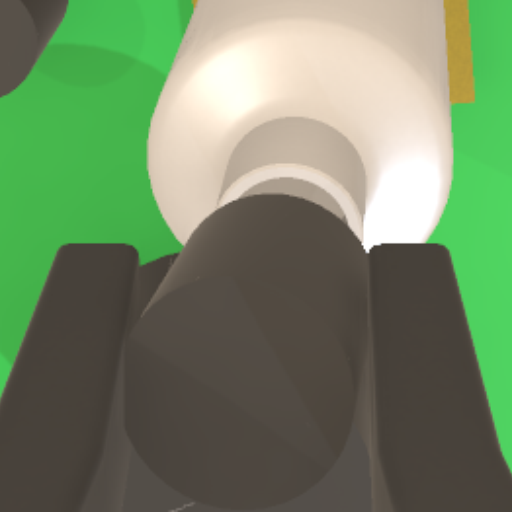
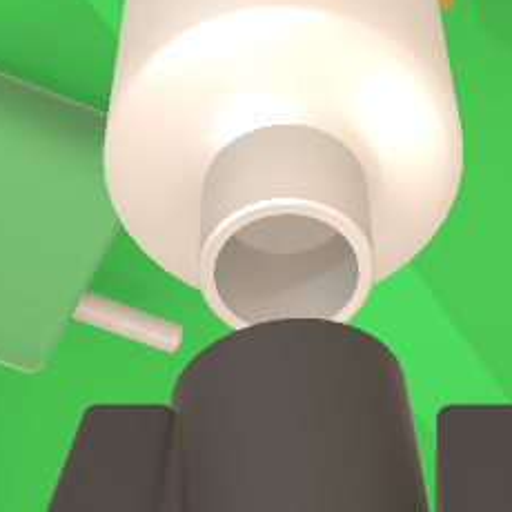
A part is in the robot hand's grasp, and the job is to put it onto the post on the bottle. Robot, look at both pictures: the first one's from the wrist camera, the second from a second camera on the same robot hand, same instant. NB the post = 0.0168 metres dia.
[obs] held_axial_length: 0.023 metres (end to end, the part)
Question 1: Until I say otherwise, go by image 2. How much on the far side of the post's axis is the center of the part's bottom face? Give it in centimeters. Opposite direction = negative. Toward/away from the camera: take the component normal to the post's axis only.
0.2
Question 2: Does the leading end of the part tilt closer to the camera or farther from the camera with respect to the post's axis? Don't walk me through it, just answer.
Closer
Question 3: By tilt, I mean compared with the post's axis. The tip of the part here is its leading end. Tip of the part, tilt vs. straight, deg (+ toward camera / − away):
8°
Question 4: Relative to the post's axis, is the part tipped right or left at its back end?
Right
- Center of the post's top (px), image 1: (287, 234)
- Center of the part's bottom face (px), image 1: (276, 293)
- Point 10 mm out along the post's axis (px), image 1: (280, 280)
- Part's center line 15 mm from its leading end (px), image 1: (251, 354)
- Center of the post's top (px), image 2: (286, 274)
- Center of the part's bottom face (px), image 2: (288, 399)
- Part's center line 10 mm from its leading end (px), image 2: (299, 493)
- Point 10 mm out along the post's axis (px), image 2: (287, 342)
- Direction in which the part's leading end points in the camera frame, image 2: [-0.13, -0.56, 0.82]
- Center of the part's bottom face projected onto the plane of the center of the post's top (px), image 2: (286, 288)
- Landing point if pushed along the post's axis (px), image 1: (287, 221)
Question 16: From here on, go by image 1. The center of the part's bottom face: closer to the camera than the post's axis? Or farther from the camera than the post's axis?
Closer
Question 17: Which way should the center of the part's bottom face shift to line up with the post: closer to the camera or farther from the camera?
Farther
